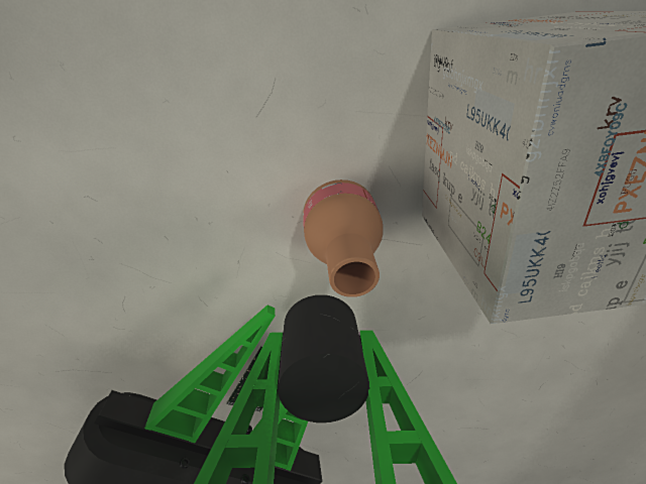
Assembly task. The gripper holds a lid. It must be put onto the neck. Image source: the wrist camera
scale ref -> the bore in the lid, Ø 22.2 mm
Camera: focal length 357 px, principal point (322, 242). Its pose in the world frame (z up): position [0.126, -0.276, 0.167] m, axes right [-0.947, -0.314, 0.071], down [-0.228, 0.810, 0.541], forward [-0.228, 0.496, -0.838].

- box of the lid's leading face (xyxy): [284, 294, 356, 353]
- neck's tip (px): (354, 278)
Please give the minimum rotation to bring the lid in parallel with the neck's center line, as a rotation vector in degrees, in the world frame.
[-8, -4, 0]
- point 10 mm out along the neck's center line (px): (358, 295)
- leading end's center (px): (320, 325)
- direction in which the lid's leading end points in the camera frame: [-0.04, -0.40, 0.92]
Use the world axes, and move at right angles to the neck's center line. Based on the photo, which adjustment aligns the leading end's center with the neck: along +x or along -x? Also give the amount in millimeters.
14 mm -x
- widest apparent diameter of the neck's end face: 49 px
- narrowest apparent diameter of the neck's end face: 38 px
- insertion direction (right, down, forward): [-0.07, -0.54, 0.84]
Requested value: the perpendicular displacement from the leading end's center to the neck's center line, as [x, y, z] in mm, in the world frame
[-14.1, -6.5, 0.0]
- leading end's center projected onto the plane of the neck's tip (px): (316, 283)
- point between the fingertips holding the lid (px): (321, 338)
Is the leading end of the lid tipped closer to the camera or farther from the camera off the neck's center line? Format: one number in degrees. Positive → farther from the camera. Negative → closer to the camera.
9.6
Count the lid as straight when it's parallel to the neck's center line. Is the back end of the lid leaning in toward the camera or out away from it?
toward
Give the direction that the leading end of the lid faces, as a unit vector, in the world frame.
[-0.08, 0.15, -0.99]
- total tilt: 9.6 degrees
